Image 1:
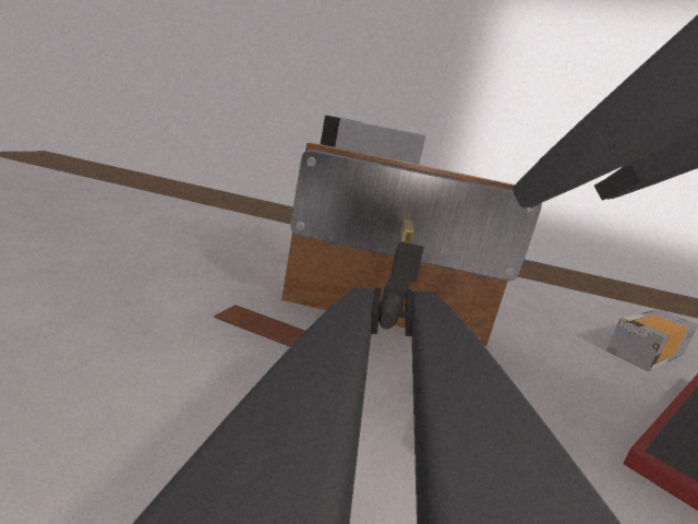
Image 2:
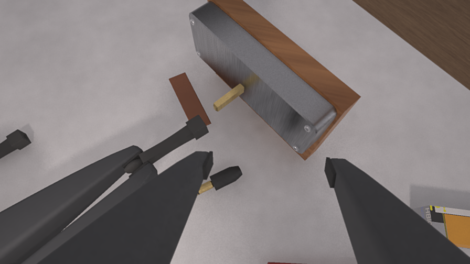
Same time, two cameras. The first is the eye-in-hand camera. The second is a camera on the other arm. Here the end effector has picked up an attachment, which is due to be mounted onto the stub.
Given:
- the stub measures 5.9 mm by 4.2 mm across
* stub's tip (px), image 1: (408, 236)
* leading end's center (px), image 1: (409, 257)
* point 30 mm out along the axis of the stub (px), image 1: (410, 255)
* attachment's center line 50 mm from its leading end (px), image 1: (390, 308)
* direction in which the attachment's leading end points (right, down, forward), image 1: [0.25, -0.30, 0.92]
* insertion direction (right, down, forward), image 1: [0.11, -0.27, 0.96]
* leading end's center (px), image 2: (203, 123)
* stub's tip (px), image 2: (214, 108)
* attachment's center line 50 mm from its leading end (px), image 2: (137, 164)
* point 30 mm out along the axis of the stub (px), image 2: (177, 135)
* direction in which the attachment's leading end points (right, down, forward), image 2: [0.83, -0.53, 0.16]
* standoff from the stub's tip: 11 mm
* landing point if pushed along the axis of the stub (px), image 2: (216, 113)
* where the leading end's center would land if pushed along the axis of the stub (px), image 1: (408, 250)
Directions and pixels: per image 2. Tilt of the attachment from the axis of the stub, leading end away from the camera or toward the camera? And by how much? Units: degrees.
toward, 7 degrees
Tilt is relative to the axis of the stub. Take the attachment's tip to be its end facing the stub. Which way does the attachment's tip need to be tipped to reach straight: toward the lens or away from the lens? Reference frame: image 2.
Away from the lens, by 7°.
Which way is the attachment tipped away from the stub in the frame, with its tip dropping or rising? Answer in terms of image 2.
dropping
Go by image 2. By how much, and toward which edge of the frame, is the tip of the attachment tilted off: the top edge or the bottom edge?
5° toward the bottom edge
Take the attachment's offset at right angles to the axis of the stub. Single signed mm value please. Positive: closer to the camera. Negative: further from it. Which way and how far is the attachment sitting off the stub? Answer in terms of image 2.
-5
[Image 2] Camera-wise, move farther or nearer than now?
Nearer
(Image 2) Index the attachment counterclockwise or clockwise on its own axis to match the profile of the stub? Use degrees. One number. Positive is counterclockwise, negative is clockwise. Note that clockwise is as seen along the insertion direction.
-2
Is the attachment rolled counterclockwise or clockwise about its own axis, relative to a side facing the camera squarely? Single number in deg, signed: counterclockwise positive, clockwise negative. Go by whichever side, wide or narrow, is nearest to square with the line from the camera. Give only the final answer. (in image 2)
27
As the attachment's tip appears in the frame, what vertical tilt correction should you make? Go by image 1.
Tip tilted down
